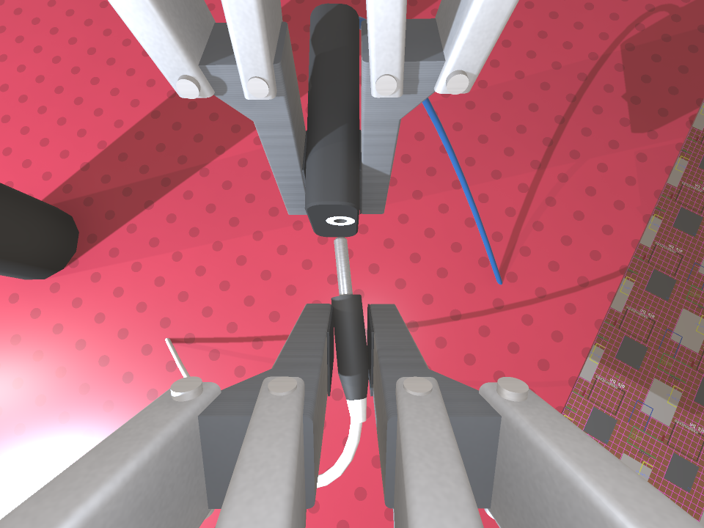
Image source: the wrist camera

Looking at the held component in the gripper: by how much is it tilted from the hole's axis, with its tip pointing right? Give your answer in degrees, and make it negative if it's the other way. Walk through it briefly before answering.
Tip at (340, 238)
30 mm back along its center line: (350, 338)
If it were straight, that would be at (339, 338)
The difference has a component of 11.1 px right
At about 3.47 px/mm, that's 11.1 / 3.47 = 3.2 mm
Its rear end leans asin(3.2 / 30) = 6° that way, so its tip points left
So: -6

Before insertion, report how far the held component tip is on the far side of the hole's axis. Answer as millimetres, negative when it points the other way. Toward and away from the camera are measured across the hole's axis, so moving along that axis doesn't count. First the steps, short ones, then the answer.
Tip at (340, 238), hole at (340, 221)
Gap along the axis ≈ 5.5 mm
Pushed straight in, it lands at (340, 220)
Its miss has a component of 0.0 px towards the camera
Scale that way ≈ 0.99 px/mm
Offset = 0.0 / 0.99 = 0.0 mm
So: 0.0

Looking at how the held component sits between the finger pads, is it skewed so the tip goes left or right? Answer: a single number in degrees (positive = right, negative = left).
-6

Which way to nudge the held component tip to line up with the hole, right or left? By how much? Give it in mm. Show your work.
Tip at (340, 238), hole at (340, 221)
Gap along the axis ≈ 5.5 mm
Pushed straight in, it lands at (340, 220)
Its miss has a component of 0.1 px left
Scale that way ≈ 3.25 px/mm
Offset = 0.1 / 3.25 = 0.0 mm
So: 0.0 mm
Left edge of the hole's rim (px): (333, 220)
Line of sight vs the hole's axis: 72 degrees
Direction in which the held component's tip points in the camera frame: [-0.11, -0.97, 0.20]
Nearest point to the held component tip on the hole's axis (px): (340, 238)
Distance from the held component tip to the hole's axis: 0.0 mm
